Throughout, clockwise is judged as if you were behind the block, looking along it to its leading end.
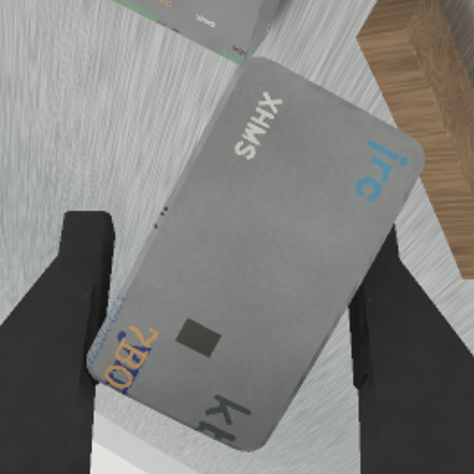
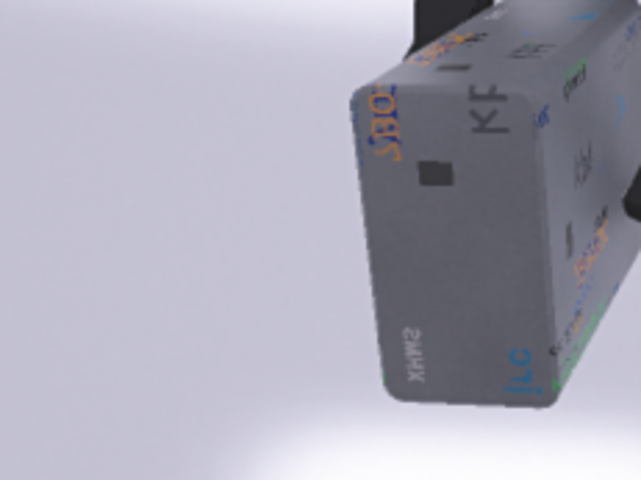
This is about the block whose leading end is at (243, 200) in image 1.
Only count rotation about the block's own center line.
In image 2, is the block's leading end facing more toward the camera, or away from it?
Toward

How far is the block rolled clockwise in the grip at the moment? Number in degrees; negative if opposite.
27

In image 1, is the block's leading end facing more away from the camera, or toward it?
Away
